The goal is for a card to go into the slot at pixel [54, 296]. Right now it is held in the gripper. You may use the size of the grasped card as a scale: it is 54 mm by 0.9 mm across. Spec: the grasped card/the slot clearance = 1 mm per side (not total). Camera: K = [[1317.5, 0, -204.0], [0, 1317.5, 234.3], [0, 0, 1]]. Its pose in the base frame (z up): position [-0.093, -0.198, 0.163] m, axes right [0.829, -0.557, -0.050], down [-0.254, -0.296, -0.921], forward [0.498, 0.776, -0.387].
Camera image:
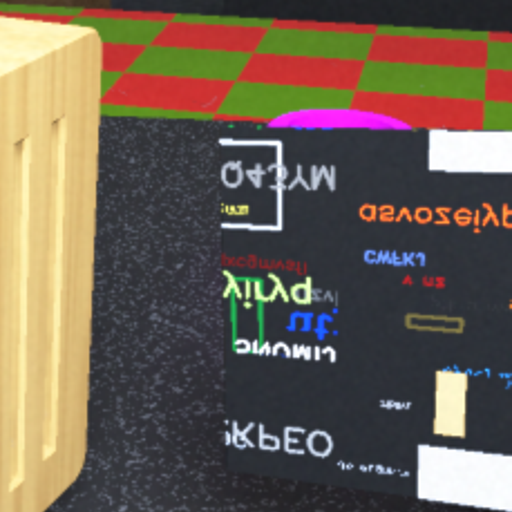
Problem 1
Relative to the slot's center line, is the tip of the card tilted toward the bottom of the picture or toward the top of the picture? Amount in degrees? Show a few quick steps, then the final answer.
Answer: Tip at (223, 305)
30 mm back along its center line: (454, 324)
If it were straight, that would be at (445, 359)
The difference has a component of 36.5 px toward the top of the picture
At about 7.56 px/mm, that's 36.5 / 7.56 = 4.8 mm
Its rear end leans asin(4.8 / 30) = 9° that way, so its tip points toward the bottom of the picture
So: down, 9°
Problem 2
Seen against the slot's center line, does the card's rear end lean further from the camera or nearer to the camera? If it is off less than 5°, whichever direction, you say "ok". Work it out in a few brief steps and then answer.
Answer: If it were straight, the card would be seen about 72° from end-on
It's seen about 79° from end-on
Its rear end leans 79 - 72 = 7° further from the camera, so its tip points nearer to the camera
So: further
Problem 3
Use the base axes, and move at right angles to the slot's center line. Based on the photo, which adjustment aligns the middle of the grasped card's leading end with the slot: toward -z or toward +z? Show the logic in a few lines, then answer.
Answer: Move toward the bottom of the picture ≈ 4.7 mm, along [-0.44, -0.14, -0.89]
Move further from the camera ≈ -2.3 mm, along [0.84, 0.27, -0.46]
z: 4.7 × -0.89 + -2.3 × -0.46 = -3.1 mm
So: -z
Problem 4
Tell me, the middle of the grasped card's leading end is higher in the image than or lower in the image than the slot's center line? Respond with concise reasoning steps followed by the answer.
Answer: Tip at (223, 305), slot at (54, 296)
Gap along the axis ≈ 24.9 mm
Pushed straight in, it lands at (67, 268)
Its miss has a component of 30.5 px toward the top of the picture
Scale that way ≈ 6.45 px/mm
Offset = 30.5 / 6.45 = 4.7 mm
So: higher
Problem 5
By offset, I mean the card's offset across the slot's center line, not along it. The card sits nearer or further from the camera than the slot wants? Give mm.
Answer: Further, 2.3 mm.
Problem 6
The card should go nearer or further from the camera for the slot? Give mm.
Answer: Nearer, 2.3 mm.
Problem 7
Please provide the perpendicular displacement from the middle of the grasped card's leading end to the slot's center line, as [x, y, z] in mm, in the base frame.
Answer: [-4.0, -1.3, -3.1]
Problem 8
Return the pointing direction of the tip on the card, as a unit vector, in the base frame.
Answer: [-0.46, 0.88, -0.09]
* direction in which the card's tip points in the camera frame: [-0.87, -0.06, 0.49]
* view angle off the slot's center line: 65°
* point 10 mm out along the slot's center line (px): (114, 311)
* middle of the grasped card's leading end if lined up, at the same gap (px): (210, 336)
